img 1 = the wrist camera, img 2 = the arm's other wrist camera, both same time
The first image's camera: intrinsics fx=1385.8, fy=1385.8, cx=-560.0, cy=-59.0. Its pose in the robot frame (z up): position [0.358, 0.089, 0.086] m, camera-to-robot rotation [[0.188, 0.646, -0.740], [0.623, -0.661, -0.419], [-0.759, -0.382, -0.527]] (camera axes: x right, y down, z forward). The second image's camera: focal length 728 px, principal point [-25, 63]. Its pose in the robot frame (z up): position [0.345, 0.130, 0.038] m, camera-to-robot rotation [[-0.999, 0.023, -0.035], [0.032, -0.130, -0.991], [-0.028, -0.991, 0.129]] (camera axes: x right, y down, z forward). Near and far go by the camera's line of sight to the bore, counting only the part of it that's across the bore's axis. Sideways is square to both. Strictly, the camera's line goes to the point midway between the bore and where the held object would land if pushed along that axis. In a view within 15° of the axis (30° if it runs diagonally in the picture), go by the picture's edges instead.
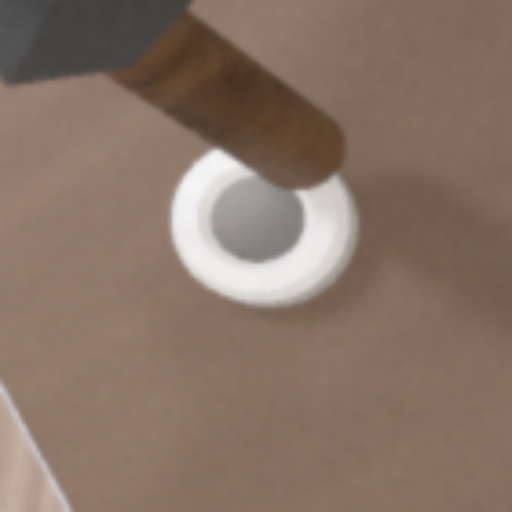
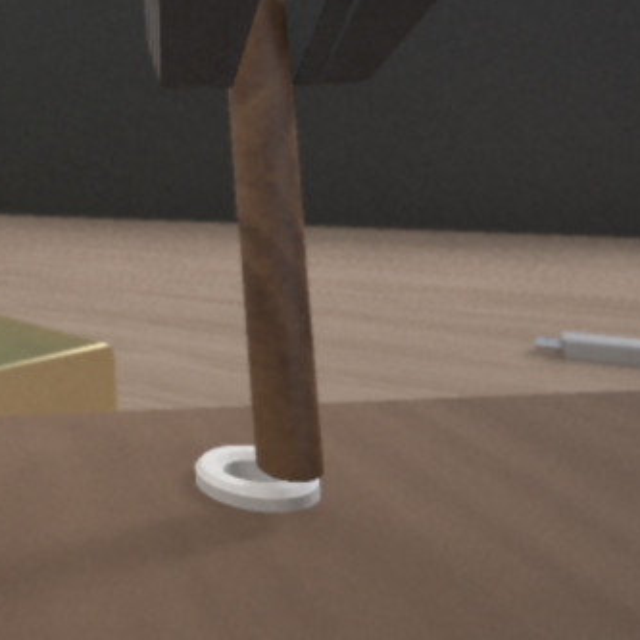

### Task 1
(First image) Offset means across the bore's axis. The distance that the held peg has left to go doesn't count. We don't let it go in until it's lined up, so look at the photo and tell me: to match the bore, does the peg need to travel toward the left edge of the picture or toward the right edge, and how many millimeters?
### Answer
Toward the left edge, 3.3 mm

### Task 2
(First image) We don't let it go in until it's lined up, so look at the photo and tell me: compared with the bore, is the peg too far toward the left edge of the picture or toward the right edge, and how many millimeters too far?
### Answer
Toward the right edge, 3.3 mm

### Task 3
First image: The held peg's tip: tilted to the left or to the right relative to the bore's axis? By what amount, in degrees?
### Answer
0°

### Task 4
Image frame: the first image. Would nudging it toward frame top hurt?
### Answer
Yes

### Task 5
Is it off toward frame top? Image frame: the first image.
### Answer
Yes

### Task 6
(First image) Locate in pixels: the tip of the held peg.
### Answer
[299, 149]

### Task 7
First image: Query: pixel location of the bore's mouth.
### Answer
[252, 216]

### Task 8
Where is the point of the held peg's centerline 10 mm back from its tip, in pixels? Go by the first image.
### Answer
[198, 79]

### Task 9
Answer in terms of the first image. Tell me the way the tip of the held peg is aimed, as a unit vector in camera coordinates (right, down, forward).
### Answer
[0.76, 0.38, 0.53]

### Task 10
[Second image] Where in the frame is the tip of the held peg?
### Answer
[289, 470]

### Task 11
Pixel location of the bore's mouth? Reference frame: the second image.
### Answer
[255, 466]

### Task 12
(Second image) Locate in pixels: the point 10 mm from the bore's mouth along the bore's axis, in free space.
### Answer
[244, 316]

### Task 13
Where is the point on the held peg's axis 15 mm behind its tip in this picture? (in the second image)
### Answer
[271, 232]

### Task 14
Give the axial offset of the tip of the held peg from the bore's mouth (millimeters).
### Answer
1.2

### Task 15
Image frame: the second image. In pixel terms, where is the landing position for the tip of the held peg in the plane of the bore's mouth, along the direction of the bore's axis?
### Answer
[291, 489]

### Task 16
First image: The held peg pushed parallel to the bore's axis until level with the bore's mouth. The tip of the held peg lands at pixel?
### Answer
[310, 157]

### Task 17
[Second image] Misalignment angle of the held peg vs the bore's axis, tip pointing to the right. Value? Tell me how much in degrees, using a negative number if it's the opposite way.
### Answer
0
